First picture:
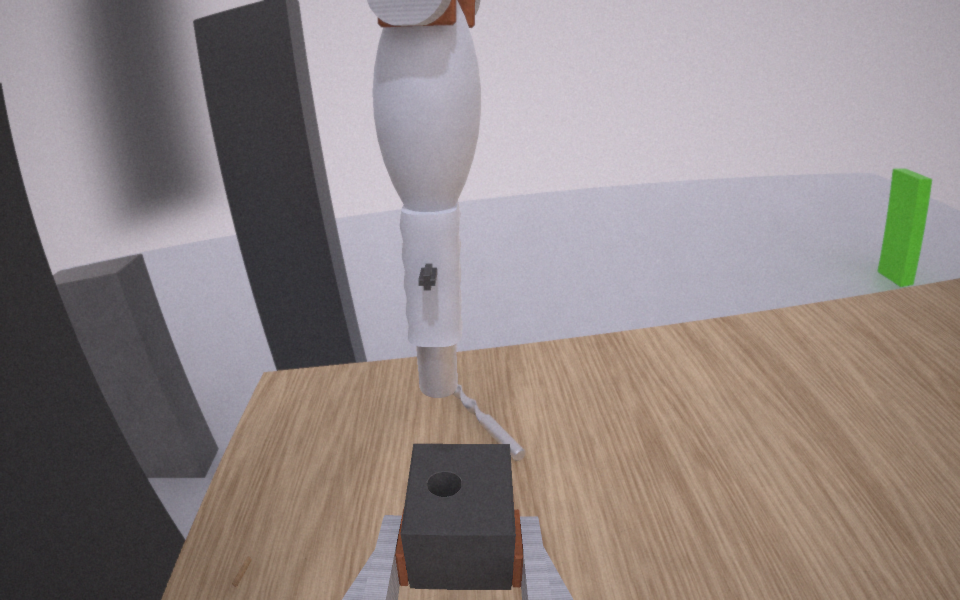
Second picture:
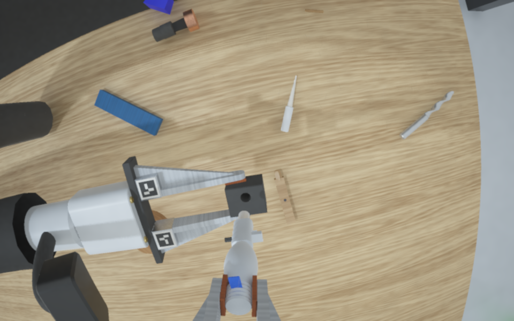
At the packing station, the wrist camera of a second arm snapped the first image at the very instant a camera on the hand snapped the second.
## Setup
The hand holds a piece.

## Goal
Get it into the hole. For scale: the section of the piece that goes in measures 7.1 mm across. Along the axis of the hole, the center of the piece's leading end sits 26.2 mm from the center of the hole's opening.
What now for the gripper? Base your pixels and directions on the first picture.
It's lined up and straight, so push it straight in.
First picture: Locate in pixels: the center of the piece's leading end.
(438, 387)
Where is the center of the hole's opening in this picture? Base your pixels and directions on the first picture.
(444, 483)
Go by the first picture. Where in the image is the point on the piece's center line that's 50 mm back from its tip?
(427, 107)
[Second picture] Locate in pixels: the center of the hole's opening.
(245, 197)
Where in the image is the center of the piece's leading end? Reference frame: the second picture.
(244, 215)
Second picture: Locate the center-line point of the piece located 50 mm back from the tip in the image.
(241, 265)
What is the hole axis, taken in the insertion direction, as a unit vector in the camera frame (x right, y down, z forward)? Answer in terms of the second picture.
[-0.01, -0.31, 0.95]
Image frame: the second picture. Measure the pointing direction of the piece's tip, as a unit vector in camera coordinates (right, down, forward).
[-0.01, -0.30, 0.95]
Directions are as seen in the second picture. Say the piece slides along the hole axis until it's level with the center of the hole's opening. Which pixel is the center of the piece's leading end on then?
(245, 197)
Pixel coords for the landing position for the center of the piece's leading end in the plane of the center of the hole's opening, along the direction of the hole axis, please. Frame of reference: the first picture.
(444, 484)
